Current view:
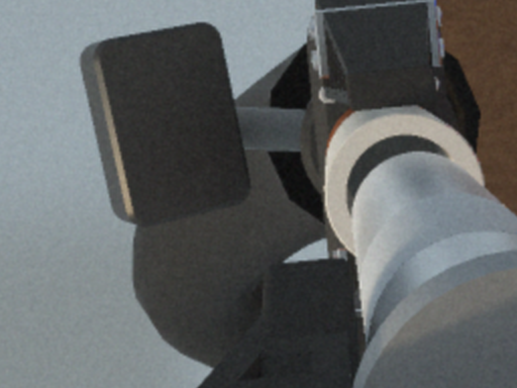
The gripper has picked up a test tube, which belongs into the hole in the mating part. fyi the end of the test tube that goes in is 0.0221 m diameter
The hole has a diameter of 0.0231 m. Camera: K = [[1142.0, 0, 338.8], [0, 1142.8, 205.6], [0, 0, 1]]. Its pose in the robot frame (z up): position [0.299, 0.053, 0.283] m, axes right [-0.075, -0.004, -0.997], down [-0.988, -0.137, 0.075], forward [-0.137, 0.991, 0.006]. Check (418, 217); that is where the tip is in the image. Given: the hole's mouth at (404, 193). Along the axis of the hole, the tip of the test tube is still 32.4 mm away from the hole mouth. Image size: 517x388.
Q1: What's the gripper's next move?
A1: It's lined up and straight, so guide it straight in.
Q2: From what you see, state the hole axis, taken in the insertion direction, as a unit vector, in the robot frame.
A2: [0.00, 1.00, 0.00]
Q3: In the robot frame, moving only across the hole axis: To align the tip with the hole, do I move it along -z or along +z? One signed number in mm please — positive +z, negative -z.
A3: 0.1
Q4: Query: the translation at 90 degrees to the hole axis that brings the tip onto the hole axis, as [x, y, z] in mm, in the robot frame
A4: [-0.1, 0.0, 0.1]
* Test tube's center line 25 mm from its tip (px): (431, 242)
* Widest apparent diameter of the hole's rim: 118 px
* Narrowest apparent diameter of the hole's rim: 116 px
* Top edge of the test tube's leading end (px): (418, 158)
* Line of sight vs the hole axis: 8°
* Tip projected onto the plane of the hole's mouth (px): (405, 193)
